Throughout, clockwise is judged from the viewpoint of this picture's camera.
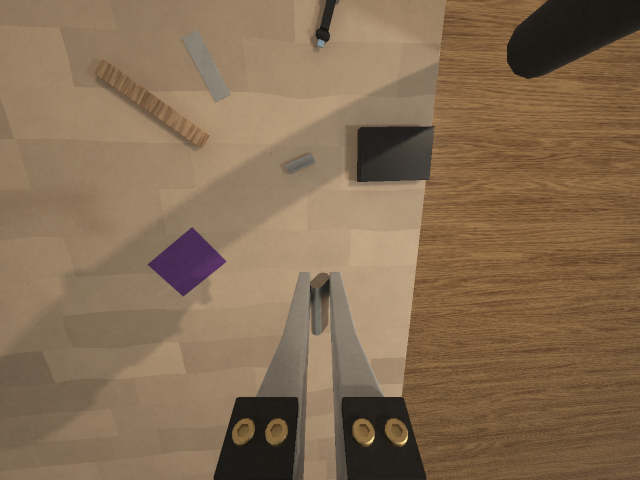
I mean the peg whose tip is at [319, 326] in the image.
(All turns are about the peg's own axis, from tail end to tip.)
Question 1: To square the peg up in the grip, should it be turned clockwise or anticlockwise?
Anticlockwise

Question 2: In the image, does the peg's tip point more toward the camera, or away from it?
Away

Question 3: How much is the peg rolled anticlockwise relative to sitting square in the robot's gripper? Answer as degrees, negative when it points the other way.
-31
